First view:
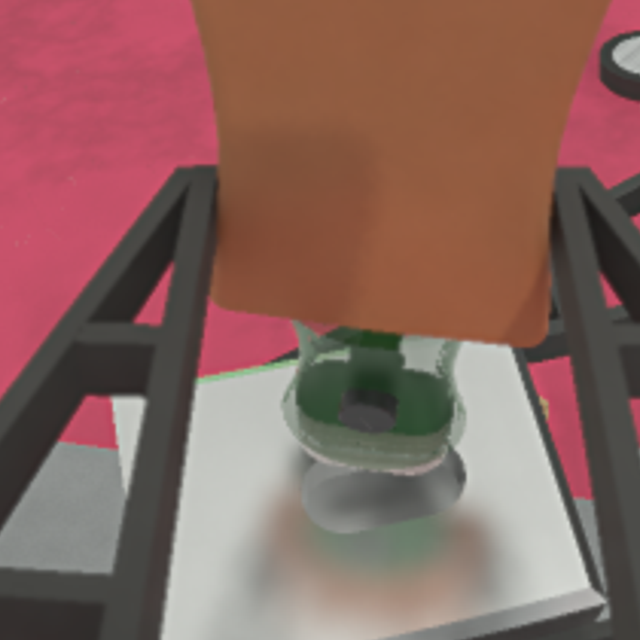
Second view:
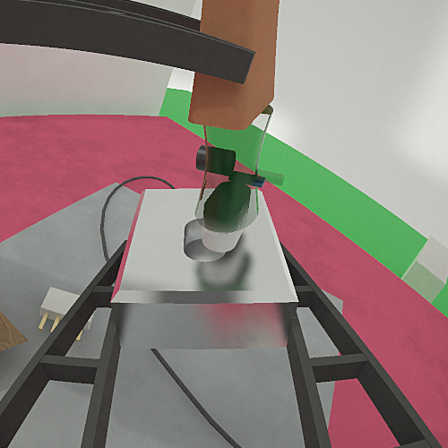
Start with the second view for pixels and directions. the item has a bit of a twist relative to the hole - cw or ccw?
cw
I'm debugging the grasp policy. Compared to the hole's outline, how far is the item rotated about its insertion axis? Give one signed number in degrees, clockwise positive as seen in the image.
21°
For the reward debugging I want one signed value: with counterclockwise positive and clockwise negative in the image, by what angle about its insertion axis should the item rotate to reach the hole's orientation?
21°
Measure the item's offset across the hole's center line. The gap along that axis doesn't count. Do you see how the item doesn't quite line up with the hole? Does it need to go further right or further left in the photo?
It needs to go further left.
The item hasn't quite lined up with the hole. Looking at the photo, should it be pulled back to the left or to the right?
It should be pulled back to the left.
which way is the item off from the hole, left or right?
right
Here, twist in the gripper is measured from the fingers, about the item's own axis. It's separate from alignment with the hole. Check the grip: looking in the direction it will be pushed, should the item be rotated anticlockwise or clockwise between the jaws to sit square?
It should be rotated anticlockwise between the jaws.
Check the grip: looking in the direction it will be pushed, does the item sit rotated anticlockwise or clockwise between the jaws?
It sits rotated clockwise between the jaws.
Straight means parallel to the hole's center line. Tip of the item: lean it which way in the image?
Right
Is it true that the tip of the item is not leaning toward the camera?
Yes
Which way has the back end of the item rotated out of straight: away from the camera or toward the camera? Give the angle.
Toward the camera, 2°
